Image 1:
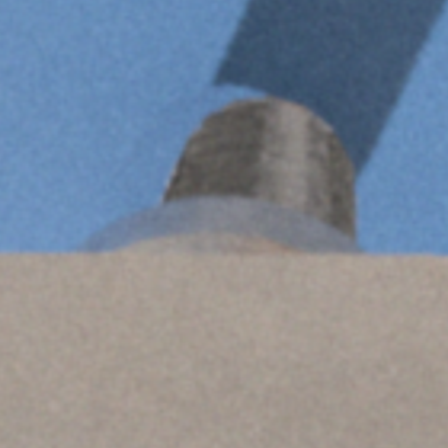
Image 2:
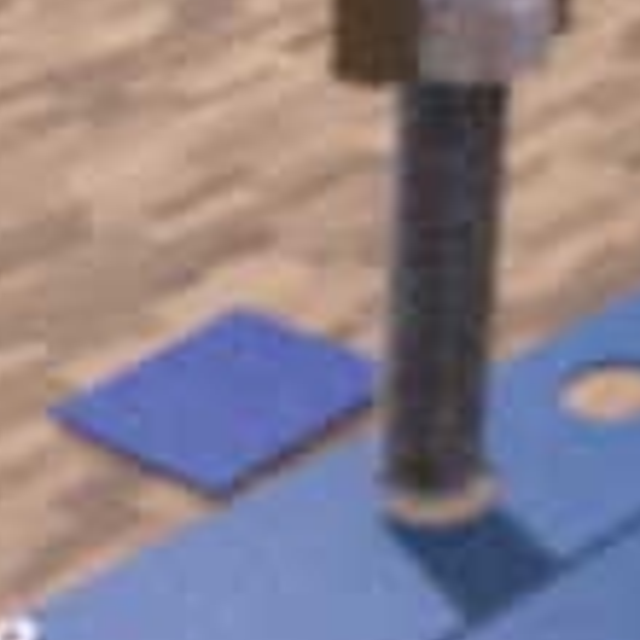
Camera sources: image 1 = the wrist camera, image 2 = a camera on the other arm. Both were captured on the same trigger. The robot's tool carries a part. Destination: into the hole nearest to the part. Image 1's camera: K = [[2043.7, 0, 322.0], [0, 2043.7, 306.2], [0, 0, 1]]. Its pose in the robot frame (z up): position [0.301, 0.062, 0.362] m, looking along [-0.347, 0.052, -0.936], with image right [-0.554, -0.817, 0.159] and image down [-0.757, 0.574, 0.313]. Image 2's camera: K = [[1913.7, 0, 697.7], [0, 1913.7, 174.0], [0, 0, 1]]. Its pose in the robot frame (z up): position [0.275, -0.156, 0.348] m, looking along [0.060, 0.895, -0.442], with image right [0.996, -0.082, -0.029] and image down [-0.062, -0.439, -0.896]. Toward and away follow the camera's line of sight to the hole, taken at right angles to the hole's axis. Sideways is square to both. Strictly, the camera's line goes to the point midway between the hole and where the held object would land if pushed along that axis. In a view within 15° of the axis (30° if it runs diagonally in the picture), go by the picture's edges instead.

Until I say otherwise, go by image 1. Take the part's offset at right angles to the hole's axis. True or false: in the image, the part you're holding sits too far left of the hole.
False

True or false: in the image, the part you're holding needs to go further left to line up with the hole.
True

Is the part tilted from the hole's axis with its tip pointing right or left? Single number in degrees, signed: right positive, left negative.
8

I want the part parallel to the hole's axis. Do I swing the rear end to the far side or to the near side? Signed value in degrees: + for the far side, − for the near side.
7

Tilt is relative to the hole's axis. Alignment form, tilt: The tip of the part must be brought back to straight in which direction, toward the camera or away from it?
The tip must be brought back 7° toward the camera.
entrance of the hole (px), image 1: [223, 181]
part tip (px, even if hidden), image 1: [264, 185]
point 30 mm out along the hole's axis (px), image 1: [269, 284]
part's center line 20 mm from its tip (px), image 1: [254, 239]
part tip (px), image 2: [427, 476]
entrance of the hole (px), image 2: [440, 486]
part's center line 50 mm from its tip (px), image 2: [449, 139]
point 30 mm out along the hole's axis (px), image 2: [421, 303]
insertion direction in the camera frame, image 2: [0.03, 0.90, 0.44]
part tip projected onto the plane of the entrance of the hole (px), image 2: [430, 498]
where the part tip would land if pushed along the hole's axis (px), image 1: [258, 174]

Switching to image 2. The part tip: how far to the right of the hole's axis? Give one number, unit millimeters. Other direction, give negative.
-1.7

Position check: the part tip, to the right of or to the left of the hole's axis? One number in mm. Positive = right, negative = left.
-1.7
